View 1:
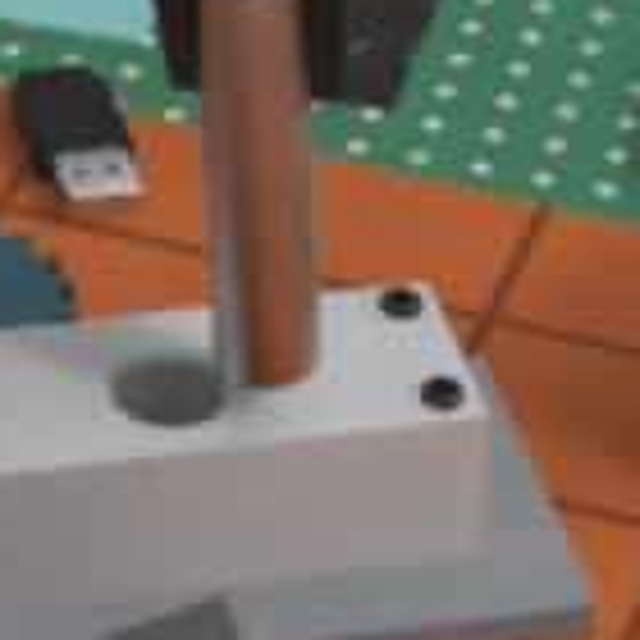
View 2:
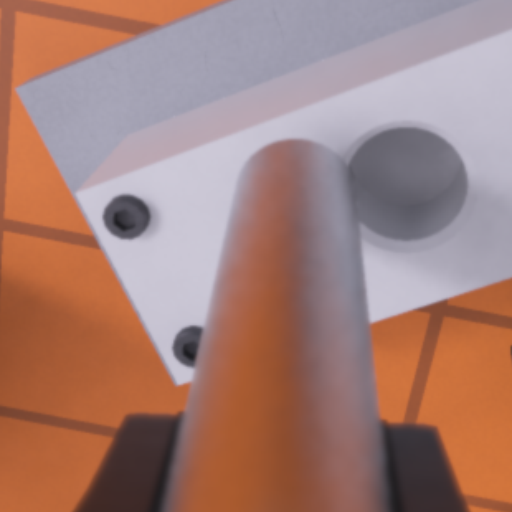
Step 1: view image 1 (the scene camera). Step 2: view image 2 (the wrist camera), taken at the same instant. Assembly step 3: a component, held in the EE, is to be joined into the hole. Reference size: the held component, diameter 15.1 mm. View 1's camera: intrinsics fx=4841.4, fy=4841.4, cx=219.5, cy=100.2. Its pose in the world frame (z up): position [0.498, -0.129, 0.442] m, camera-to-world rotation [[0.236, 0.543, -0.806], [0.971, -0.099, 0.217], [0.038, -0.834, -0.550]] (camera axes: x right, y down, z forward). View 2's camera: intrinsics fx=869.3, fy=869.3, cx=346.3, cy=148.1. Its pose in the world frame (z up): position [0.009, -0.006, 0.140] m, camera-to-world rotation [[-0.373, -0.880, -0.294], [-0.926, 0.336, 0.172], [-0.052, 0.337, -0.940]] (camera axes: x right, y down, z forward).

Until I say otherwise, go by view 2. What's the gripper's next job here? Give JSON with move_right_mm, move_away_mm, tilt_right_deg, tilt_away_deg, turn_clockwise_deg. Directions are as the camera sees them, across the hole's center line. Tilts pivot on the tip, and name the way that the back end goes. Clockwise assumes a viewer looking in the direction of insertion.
{"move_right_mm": 14.2, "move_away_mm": 0.9, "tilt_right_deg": -5, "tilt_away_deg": -1, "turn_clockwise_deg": 0}
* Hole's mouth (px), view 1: x=170, y=385
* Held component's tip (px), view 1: x=268, y=363
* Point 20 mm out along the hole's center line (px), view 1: x=174, y=270
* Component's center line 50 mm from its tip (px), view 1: x=254, y=57
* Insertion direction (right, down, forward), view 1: [-0.04, 0.83, 0.55]
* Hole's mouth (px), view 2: x=406, y=188
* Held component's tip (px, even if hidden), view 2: x=295, y=192
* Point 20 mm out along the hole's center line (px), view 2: x=408, y=256
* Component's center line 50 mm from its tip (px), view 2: x=280, y=471
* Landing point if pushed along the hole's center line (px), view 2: x=302, y=169
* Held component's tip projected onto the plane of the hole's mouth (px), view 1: x=265, y=407
